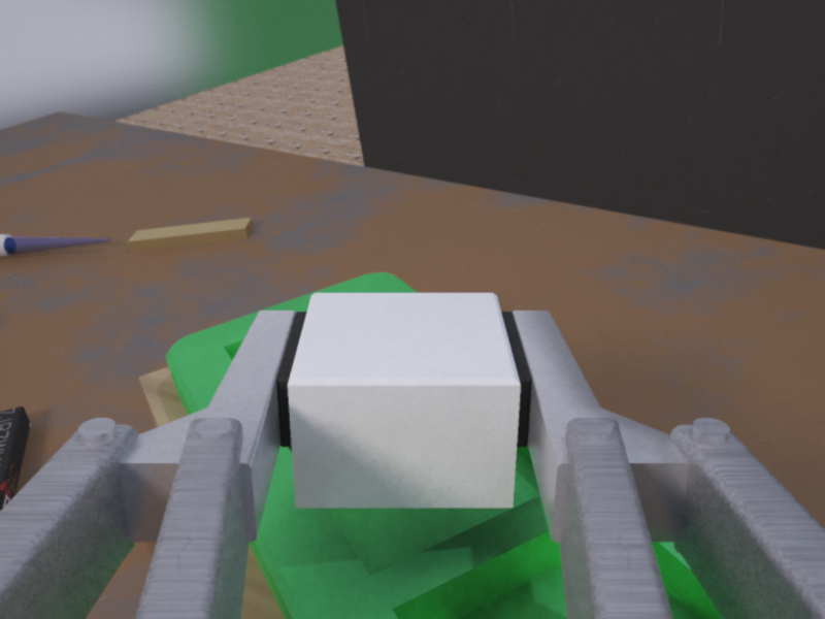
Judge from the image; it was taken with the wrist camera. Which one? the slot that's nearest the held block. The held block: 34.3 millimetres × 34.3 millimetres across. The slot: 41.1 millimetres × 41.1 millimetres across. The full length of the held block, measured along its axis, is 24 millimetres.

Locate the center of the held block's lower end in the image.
(404, 451)

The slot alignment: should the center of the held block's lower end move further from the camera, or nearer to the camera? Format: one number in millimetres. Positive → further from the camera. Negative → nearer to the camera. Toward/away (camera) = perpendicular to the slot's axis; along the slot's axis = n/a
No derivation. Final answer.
6.2

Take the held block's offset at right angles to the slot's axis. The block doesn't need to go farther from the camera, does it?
Yes, it does.

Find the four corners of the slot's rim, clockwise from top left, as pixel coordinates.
(287, 446), (464, 374), (581, 475), (370, 575)

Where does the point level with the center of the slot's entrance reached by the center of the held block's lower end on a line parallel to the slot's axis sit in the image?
(410, 484)

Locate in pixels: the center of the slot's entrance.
(424, 459)

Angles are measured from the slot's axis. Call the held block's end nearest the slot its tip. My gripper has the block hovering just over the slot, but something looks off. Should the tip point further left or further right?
Further right.

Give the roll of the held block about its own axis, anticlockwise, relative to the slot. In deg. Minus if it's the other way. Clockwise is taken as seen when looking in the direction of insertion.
-26

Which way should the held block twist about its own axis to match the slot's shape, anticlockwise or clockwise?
Anticlockwise

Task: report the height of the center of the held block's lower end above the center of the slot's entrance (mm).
7.5

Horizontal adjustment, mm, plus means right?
3.4 mm

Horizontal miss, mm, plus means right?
-3.4 mm

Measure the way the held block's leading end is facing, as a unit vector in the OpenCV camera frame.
[0.00, 0.92, 0.39]

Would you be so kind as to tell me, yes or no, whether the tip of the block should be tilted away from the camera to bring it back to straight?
Yes

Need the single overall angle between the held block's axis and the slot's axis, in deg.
9
